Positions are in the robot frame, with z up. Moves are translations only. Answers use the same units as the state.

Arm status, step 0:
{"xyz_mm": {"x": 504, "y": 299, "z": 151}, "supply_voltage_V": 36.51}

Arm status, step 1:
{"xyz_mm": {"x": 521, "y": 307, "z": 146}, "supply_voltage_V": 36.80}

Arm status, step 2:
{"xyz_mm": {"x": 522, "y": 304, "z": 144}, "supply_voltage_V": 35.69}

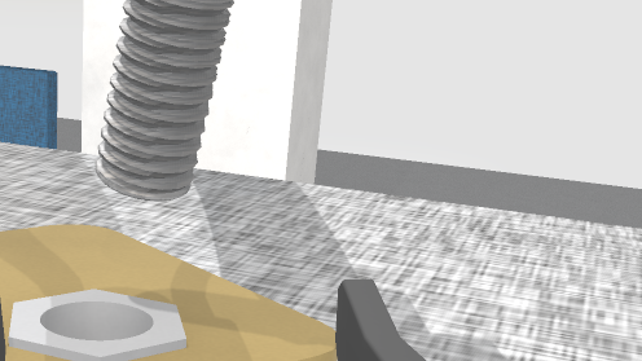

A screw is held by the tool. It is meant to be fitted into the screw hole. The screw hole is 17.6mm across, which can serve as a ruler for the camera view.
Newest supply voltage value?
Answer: 35.69 V
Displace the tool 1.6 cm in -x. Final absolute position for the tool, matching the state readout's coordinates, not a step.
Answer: {"x": 506, "y": 304, "z": 144}
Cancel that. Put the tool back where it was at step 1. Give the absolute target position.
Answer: {"x": 521, "y": 307, "z": 146}
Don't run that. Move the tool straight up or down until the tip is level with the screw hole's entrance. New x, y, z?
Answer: {"x": 522, "y": 304, "z": 124}
